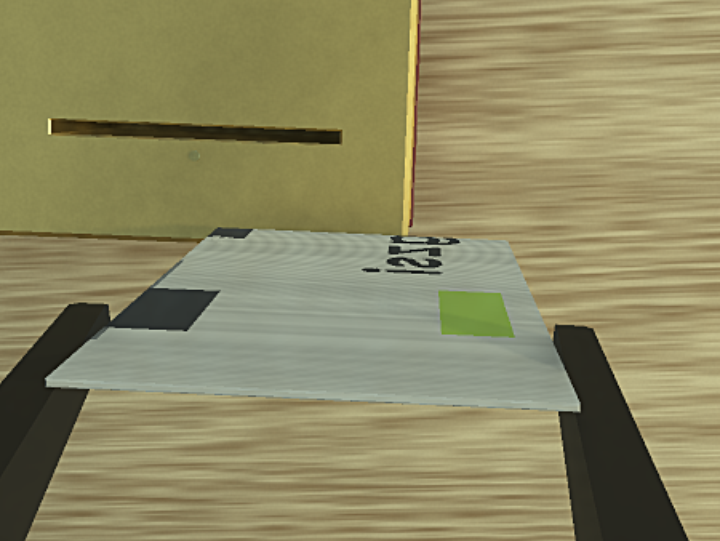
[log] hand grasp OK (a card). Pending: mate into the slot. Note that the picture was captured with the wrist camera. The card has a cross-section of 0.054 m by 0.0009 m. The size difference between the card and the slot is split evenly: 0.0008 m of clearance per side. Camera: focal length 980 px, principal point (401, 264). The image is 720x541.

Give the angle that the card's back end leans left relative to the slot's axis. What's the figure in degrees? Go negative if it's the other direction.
0
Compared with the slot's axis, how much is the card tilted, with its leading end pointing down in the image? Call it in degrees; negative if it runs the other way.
-3
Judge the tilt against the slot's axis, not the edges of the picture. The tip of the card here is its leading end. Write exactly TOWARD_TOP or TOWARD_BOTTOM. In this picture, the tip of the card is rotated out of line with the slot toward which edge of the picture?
TOWARD_TOP
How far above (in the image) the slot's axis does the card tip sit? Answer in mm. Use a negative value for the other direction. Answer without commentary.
-18.9
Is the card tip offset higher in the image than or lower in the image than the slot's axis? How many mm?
18.9 mm lower
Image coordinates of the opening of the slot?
(194, 132)
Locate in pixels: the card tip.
(362, 236)
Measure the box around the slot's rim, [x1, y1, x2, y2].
[50, 120, 340, 144]
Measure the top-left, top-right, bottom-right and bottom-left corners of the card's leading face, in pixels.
(225, 227), (499, 240), (499, 244), (225, 232)
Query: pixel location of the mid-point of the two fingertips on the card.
(331, 328)
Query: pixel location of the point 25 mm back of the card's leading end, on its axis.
(353, 265)
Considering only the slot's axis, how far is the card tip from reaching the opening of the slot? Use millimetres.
Hard to tell from nearly end-on: roughly 0 to 13 mm. A side view would settle it.
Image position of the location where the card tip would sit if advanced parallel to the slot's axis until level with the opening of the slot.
(364, 231)
